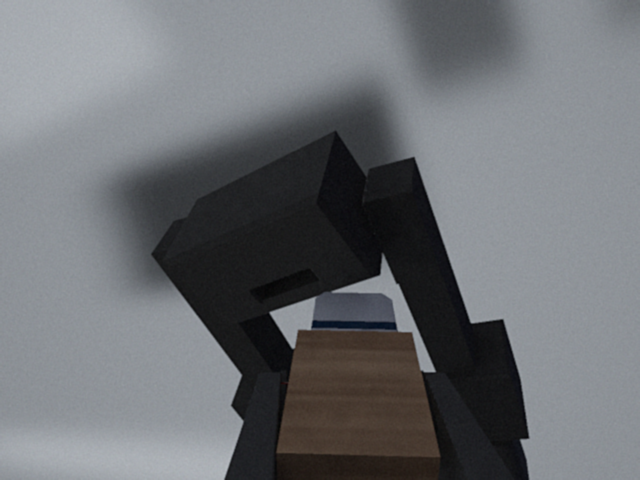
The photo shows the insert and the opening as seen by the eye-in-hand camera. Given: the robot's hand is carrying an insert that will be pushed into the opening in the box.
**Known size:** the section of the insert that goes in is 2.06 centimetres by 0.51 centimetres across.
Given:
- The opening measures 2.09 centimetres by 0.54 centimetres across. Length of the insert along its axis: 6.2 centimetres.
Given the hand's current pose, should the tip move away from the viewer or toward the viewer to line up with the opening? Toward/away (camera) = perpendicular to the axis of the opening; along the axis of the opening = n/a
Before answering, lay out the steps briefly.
Tip at (353, 299), opening at (284, 286)
Gap along the axis ≈ 4.4 mm
Pushed straight in, it lands at (354, 287)
Its miss has a component of 14.2 px toward the viewer
Scale that way ≈ 2.39 px/mm
Offset = 14.2 / 2.39 = 5.9 mm
Answer: away
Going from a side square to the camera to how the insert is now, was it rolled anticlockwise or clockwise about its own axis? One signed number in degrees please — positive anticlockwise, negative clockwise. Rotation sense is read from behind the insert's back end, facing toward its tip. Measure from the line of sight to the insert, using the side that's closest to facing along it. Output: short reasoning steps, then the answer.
Across its tip, its midline runs from (323, 298) to (382, 299)
Square to the camera, that would run from (323, 299) to (382, 298)
So it's rolled about 2° clockwise
Answer: -2
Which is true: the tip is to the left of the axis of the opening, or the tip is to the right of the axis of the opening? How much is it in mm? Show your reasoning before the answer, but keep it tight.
Tip at (353, 299), opening at (284, 286)
Gap along the axis ≈ 4.4 mm
Pushed straight in, it lands at (354, 287)
Its miss has a component of 68.7 px to the right
Scale that way ≈ 3.51 px/mm
Offset = 68.7 / 3.51 = 19.6 mm
Answer: right, 19.6 mm
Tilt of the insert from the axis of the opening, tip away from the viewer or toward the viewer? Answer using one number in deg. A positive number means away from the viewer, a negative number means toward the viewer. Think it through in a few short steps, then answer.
If it were straight, the insert would be seen about 48° from end-on
It's seen about 28° from end-on
Its back end leans 48 - 28 = 20° toward the viewer, so its tip points away from the viewer
Answer: 20
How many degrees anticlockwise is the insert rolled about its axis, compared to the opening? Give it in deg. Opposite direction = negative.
-31
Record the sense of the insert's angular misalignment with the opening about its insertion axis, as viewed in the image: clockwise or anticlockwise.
clockwise
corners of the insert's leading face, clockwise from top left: (323, 292), (383, 293), (382, 306), (323, 305)
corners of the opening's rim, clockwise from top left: (251, 291), (309, 270), (319, 282), (262, 302)
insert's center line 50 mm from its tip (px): (356, 426)
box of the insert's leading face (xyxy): [323, 292, 383, 306]
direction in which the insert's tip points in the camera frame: [0.03, -0.36, 0.93]
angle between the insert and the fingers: 12 degrees
